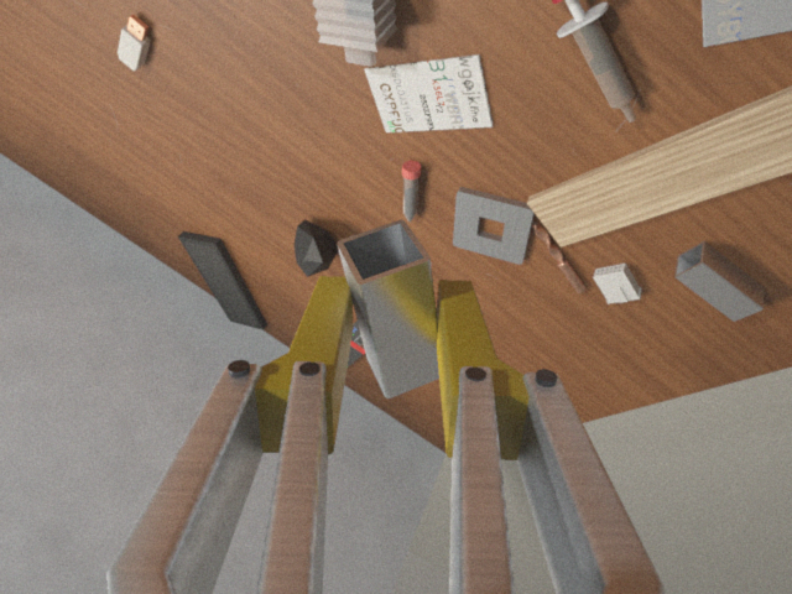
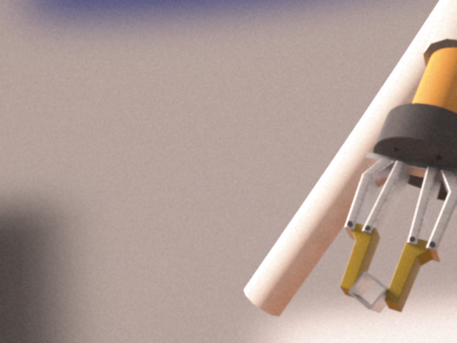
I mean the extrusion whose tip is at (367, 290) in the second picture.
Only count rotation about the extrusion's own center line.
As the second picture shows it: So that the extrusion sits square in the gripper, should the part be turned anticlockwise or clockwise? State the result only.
anticlockwise
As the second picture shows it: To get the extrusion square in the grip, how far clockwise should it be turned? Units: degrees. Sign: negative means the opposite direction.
-22
